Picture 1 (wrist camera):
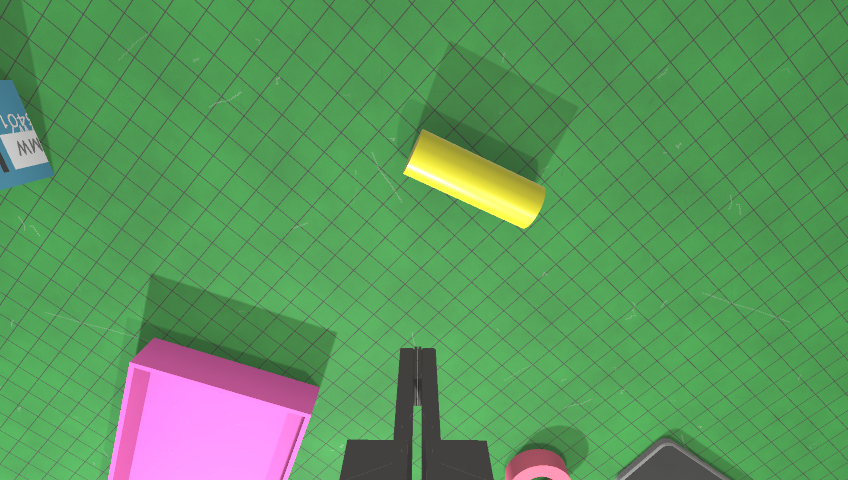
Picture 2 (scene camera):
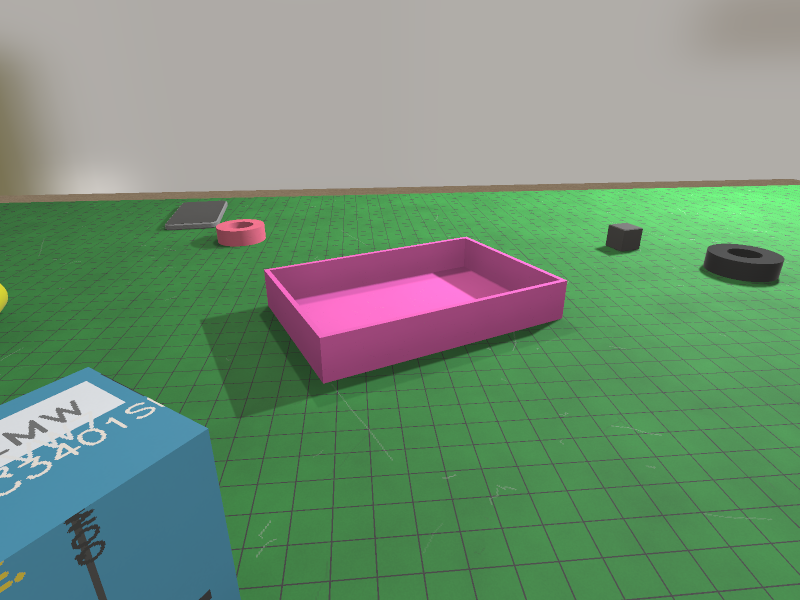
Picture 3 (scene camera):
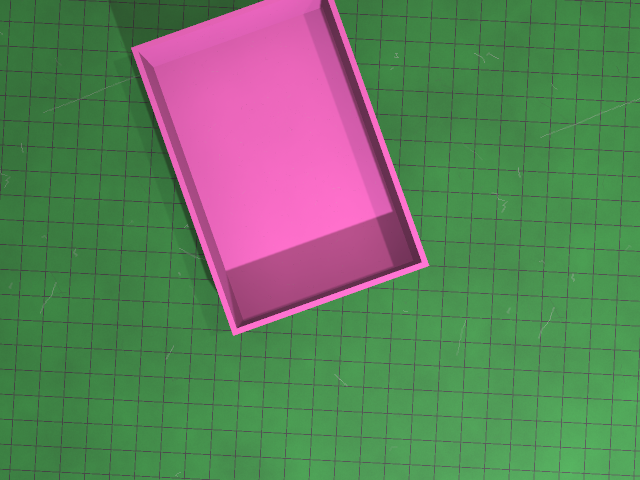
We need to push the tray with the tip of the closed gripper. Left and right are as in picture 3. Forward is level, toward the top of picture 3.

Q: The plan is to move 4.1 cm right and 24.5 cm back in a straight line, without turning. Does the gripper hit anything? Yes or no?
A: No
